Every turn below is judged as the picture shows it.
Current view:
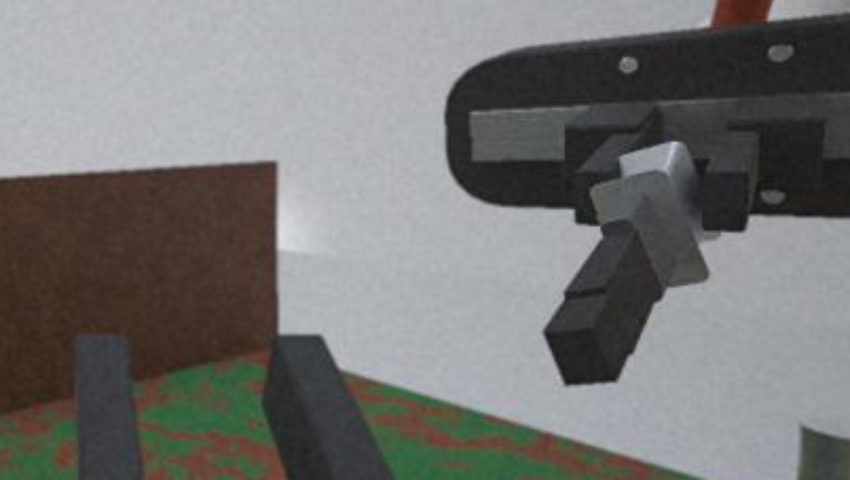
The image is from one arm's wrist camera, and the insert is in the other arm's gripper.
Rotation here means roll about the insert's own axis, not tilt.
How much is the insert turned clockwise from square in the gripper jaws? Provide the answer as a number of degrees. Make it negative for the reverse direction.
-19
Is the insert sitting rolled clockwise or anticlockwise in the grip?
Anticlockwise
